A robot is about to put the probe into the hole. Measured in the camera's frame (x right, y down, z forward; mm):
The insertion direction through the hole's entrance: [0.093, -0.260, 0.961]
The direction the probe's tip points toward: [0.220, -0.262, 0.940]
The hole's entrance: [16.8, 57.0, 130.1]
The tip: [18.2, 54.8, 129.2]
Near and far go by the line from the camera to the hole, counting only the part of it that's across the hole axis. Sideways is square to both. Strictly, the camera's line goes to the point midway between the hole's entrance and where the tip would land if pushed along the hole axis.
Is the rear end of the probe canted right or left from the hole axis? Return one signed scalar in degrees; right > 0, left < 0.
-7

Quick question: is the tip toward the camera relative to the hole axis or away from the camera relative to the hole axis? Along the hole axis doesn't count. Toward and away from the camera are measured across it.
Toward

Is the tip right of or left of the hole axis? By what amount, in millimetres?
Right, 1.7 mm
